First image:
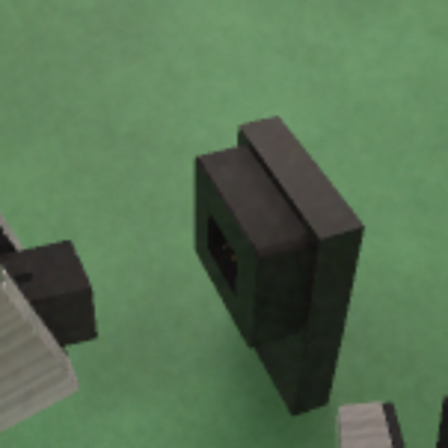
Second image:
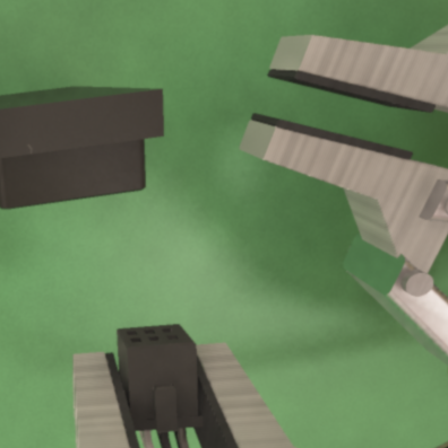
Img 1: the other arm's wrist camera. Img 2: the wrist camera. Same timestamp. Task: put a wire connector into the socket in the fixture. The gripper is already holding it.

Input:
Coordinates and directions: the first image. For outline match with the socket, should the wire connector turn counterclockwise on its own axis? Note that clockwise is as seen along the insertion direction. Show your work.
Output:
Across its leading end, its midline runs from [81, 262] to [87, 313]
Matched to the socket, that would run from [83, 265] to [86, 309]
So it's rolled about 9° counterclockwise
So: no
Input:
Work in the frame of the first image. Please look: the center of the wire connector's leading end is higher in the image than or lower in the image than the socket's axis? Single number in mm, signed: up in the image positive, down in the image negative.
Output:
0.5
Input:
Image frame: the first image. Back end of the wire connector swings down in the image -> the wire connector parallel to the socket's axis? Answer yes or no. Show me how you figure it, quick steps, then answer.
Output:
Leading end at [84, 288]
10 mm back along its center line: [10, 304]
If it were straight, that would be at [11, 308]
The difference has a component of 3.8 px up in the image
At about 7.72 px/mm, that's 3.8 / 7.72 = 0.5 mm
Its back end leans asin(0.5 / 10) = 3° that way, so its leading end points down in the image
So: yes
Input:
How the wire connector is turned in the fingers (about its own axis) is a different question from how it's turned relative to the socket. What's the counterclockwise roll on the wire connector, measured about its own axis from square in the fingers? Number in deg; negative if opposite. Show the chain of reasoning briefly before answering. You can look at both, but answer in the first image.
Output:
Across its leading end, its midline runs from [81, 262] to [87, 313]
Square in the fingers, that would run from [81, 262] to [87, 313]
So it's rolled about 0°
So: 0
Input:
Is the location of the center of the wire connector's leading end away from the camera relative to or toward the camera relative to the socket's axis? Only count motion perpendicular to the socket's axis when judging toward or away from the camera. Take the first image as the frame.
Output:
toward
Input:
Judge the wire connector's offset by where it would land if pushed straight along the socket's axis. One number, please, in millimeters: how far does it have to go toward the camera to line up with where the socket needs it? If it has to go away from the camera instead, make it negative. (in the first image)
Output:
-17.5 mm
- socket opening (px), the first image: [221, 253]
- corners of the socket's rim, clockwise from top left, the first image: [208, 209], [237, 257], [235, 297], [208, 248]
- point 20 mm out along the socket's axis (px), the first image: [101, 287]
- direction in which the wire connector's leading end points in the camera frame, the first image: [0.94, -0.21, 0.26]
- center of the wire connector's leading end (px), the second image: [154, 334]
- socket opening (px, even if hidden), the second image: [56, 188]
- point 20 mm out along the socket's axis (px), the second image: [64, 292]
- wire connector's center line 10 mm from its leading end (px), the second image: [156, 388]
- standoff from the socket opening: 24.6 mm
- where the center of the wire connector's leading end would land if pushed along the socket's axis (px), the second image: [149, 193]
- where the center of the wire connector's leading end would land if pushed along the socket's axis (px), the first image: [255, 239]
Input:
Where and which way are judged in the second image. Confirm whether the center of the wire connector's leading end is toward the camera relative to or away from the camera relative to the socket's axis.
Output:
toward
